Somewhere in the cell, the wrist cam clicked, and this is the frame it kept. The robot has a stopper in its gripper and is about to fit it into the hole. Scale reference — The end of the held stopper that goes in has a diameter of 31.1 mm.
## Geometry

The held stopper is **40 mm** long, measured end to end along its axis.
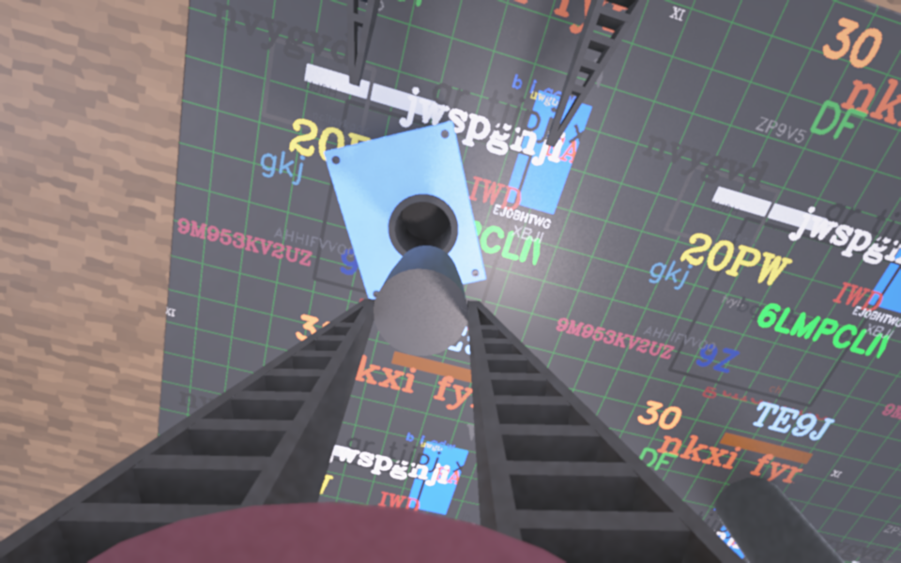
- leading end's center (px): [426, 275]
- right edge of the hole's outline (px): [451, 230]
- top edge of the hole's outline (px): [422, 201]
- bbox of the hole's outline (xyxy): [395, 201, 451, 257]
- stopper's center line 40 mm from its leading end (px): [420, 313]

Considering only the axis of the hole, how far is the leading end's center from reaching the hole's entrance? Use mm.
Unclear when looking along the axis: roughly 50 to 76 mm. A side view would settle it.
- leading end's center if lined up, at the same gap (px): [414, 263]
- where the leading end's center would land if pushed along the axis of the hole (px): [432, 239]
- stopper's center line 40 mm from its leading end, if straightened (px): [420, 313]

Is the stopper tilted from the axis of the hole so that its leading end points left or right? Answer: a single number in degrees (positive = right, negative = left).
0

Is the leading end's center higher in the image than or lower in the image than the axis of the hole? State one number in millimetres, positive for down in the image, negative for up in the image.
+5.5
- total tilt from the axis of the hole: 0 degrees
